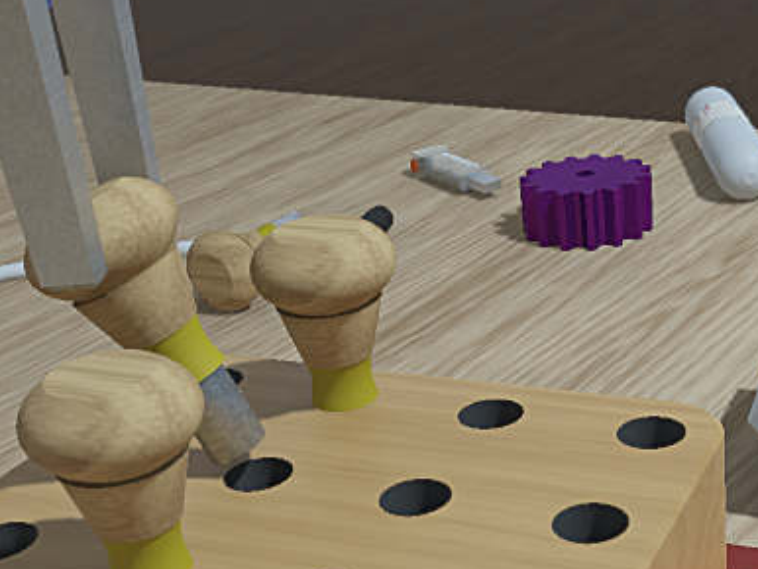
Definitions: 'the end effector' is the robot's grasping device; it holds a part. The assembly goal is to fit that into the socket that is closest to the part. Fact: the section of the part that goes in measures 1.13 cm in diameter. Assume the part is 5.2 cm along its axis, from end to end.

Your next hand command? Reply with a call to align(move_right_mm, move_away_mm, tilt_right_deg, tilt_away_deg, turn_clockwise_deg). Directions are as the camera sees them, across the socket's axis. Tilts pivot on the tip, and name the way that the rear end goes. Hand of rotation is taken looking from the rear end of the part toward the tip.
align(2.3, -4.9, 20, -8, 0)
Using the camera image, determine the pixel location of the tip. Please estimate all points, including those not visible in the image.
(239, 447)
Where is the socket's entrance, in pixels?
(258, 474)
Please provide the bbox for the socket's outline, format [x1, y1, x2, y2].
[223, 457, 293, 491]
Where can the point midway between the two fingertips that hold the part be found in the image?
(109, 250)
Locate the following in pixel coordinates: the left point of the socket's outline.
(223, 481)
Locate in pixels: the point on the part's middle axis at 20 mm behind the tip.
(180, 358)
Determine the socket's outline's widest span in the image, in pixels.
71 px
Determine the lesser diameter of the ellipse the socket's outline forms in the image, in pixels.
33 px
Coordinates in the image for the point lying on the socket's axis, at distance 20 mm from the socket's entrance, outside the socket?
(238, 375)
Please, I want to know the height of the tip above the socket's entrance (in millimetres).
4 mm
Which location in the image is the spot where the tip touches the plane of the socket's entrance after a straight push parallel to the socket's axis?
(243, 464)
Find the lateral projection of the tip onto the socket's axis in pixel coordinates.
(254, 456)
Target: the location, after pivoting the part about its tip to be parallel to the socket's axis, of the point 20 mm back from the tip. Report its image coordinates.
(219, 348)
